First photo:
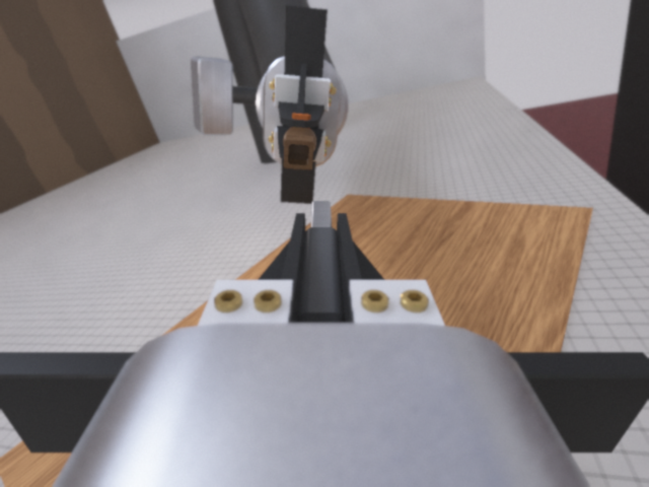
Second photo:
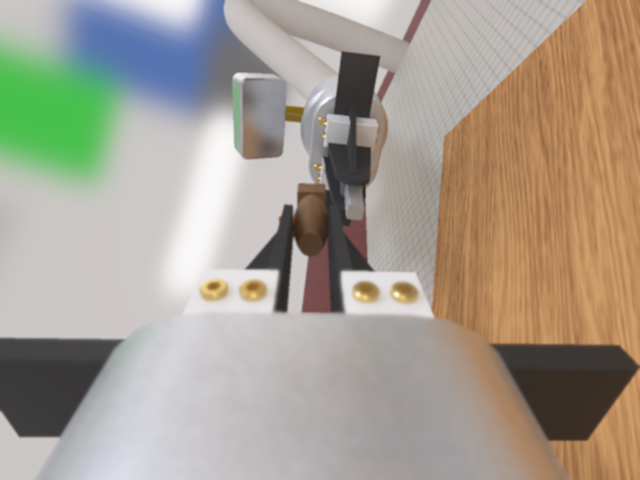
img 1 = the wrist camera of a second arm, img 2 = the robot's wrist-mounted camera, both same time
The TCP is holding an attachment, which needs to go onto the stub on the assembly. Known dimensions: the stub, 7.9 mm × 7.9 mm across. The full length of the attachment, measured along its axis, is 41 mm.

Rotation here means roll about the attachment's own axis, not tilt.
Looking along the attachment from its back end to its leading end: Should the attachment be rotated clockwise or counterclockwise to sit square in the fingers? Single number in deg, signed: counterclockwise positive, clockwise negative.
0
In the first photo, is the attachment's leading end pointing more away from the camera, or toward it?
toward
